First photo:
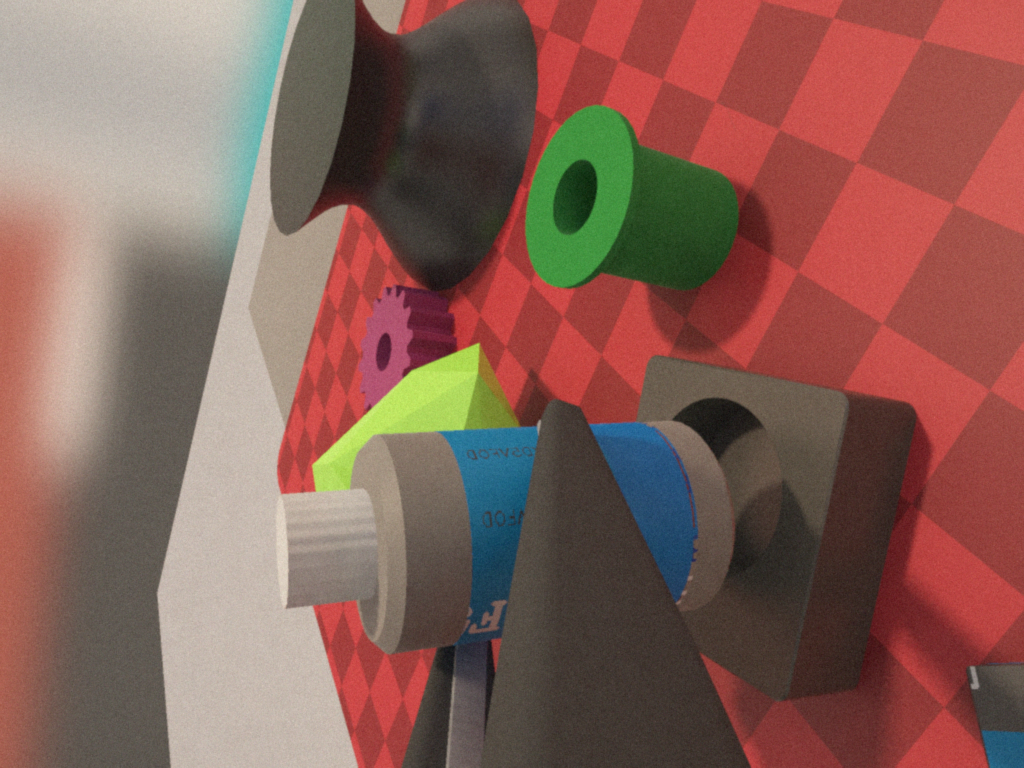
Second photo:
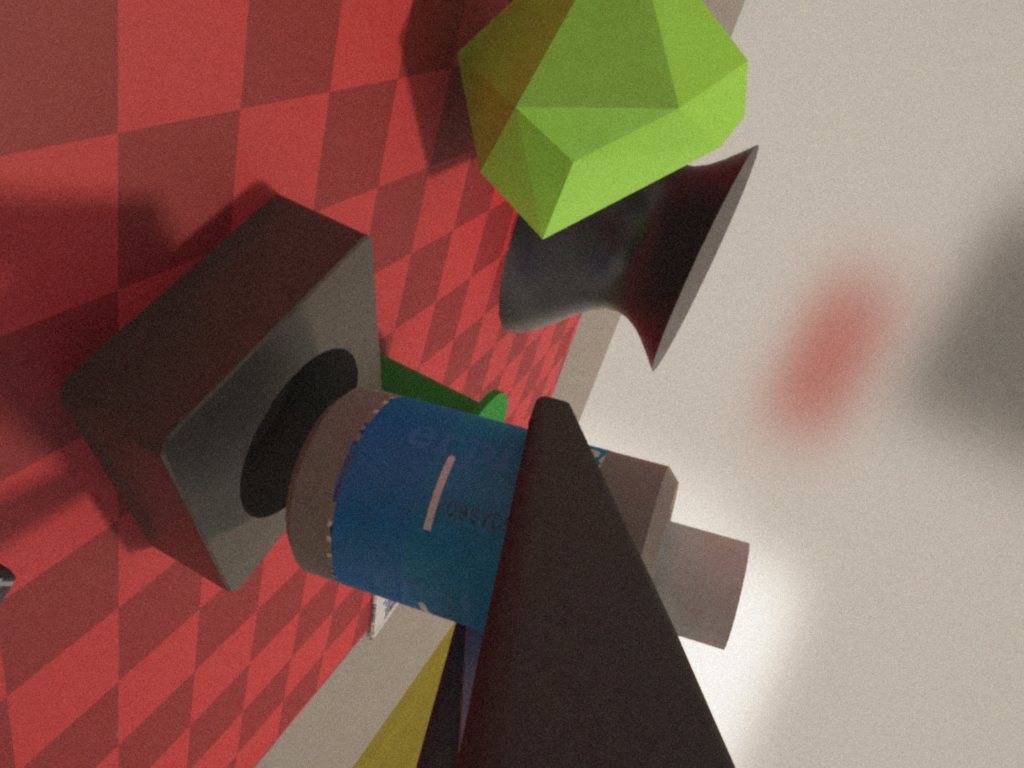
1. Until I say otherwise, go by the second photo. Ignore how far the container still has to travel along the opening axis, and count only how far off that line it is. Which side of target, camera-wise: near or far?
Near.
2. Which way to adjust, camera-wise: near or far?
Far.
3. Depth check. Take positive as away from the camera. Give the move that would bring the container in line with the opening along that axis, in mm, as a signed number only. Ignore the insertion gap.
+5.5
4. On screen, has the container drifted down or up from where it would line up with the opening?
Down
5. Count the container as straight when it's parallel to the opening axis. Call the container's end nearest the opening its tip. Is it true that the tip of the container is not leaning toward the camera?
Yes
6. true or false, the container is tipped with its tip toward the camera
false
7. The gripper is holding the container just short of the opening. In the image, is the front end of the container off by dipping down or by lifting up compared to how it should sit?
down
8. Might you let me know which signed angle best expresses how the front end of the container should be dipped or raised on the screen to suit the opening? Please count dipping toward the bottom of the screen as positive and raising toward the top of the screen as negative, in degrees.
-11°
